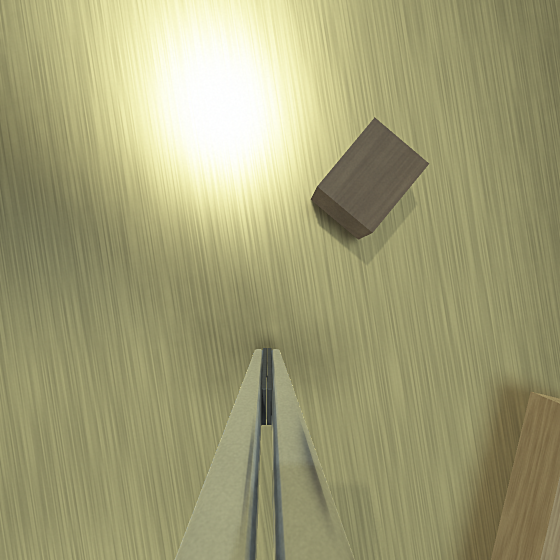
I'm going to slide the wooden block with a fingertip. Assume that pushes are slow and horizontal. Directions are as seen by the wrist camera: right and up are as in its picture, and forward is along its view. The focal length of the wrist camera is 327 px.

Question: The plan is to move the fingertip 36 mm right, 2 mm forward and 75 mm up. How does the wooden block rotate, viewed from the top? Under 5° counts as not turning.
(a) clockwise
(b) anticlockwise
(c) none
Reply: a

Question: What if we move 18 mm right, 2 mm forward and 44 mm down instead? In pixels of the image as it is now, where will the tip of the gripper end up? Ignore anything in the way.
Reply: (310, 465)

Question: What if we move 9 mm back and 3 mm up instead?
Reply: (266, 360)
